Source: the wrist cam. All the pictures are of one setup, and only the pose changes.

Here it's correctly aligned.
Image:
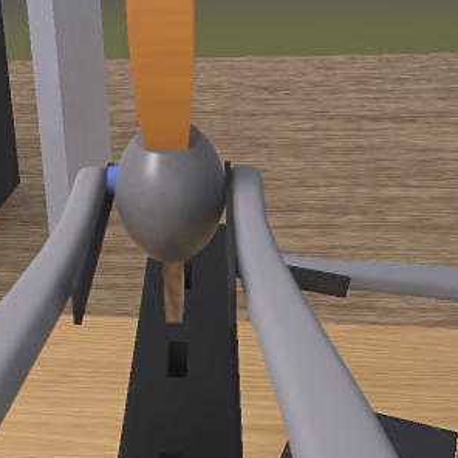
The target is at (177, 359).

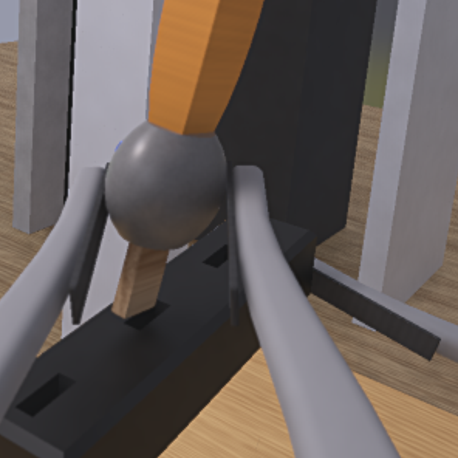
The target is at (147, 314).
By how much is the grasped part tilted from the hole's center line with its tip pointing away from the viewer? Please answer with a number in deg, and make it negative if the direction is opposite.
-8

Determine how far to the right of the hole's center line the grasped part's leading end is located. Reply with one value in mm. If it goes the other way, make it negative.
-2.5

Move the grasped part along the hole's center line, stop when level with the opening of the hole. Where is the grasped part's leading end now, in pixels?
(132, 325)

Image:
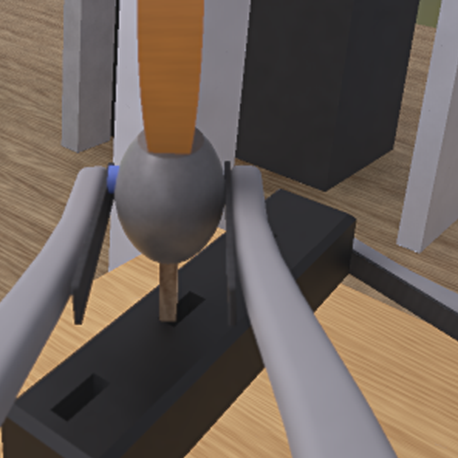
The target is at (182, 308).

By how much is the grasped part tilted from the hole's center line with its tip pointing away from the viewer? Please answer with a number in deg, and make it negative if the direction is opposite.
-1

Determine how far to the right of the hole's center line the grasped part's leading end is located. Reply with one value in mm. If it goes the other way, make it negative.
-2.4

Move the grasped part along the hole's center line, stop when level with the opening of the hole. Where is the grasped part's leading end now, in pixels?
(168, 308)

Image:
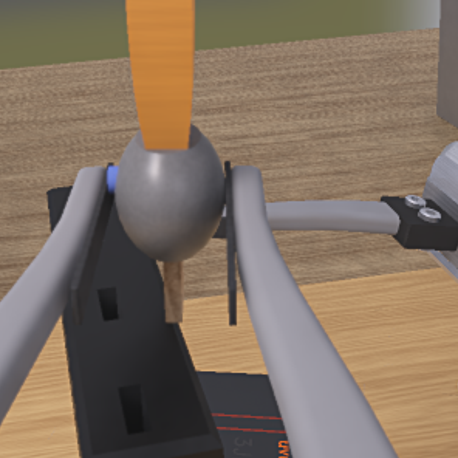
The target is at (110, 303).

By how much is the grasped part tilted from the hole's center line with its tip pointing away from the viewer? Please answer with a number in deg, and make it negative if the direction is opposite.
0

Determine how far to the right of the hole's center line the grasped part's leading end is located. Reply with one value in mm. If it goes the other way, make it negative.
+11.4

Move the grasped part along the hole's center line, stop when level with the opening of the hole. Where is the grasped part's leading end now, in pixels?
(175, 307)

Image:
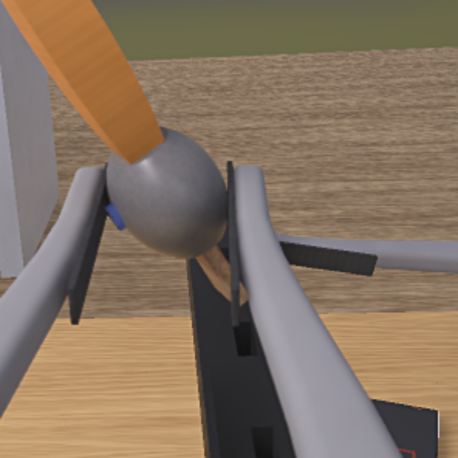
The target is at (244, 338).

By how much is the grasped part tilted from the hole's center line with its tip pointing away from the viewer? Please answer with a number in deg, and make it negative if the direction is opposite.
+4

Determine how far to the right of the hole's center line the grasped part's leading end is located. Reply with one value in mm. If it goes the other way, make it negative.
-2.0

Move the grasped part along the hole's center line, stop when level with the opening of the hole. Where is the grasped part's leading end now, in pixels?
(233, 346)

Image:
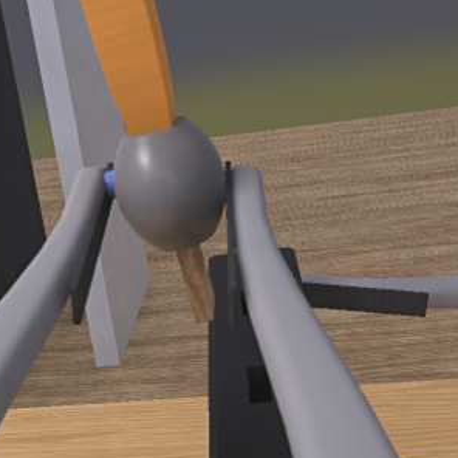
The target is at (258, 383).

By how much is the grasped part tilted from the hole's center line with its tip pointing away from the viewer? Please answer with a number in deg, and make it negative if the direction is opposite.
-7

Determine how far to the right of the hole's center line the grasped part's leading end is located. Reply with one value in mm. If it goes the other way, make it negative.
-6.8

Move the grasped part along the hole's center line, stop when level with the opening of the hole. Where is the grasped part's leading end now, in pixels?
(214, 366)

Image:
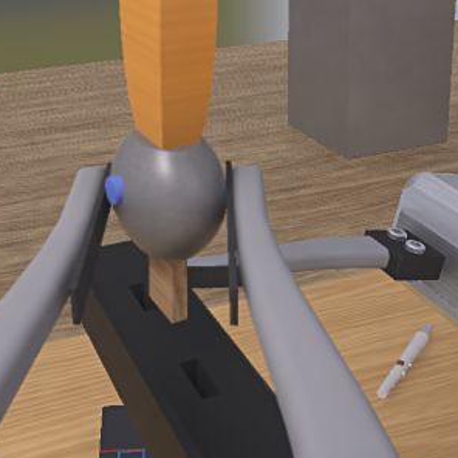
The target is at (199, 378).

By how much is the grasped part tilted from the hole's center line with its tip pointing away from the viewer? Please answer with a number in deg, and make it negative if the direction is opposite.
0

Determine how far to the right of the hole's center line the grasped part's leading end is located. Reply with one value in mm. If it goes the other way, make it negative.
-5.5

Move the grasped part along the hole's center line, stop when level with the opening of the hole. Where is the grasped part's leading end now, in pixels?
(168, 356)

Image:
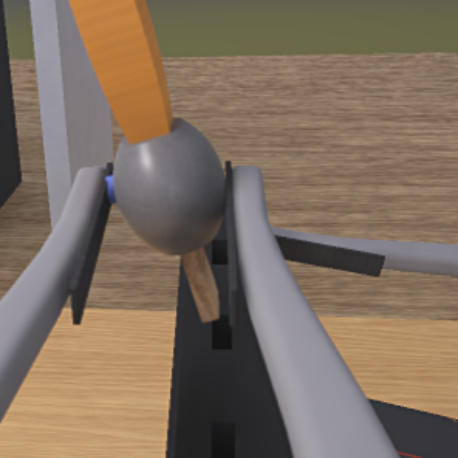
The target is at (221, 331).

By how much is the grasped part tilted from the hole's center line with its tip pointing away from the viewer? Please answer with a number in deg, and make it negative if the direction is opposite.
-8

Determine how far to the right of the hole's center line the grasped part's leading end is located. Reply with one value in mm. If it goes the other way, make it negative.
-1.8

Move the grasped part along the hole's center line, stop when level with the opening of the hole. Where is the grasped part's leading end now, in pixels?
(211, 344)
